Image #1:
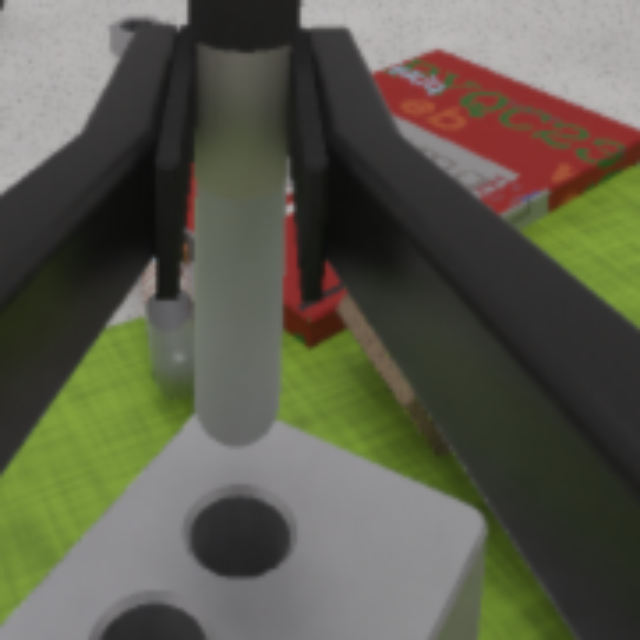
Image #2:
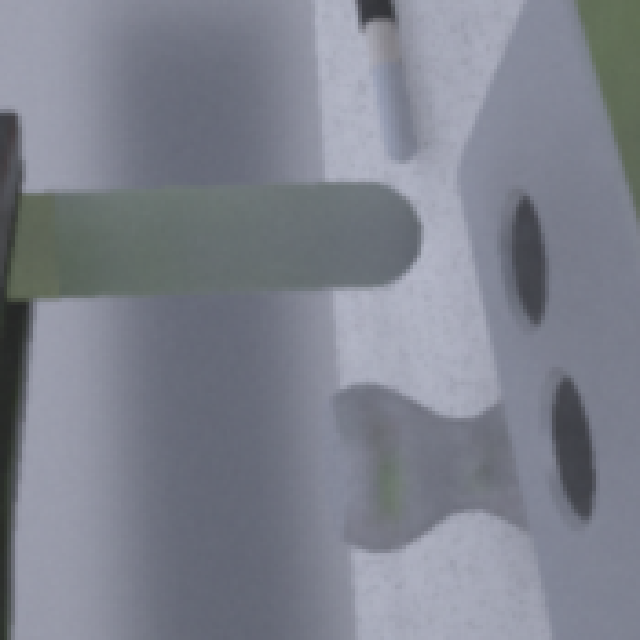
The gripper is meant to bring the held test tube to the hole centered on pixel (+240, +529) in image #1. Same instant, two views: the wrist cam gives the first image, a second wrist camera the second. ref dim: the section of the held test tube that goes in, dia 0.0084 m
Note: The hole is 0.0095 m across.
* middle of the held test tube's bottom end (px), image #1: [236, 434]
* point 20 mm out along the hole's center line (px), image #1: [242, 347]
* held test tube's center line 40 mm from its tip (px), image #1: [243, 54]
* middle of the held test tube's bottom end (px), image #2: [420, 232]
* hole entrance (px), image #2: [522, 260]
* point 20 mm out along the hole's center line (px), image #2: [250, 270]
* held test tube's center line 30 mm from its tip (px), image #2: [34, 245]
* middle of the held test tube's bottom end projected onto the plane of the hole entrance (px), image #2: [501, 229]
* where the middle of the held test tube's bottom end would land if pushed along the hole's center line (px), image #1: [235, 487]
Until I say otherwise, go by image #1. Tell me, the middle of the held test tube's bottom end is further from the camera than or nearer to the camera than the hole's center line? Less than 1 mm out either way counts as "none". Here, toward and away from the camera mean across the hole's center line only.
further
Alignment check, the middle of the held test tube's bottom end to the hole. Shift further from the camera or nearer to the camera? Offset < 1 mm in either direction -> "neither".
nearer
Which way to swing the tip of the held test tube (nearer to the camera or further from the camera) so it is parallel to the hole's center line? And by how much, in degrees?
0 deg
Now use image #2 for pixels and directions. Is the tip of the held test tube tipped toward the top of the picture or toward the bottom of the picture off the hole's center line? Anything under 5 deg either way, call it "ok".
ok
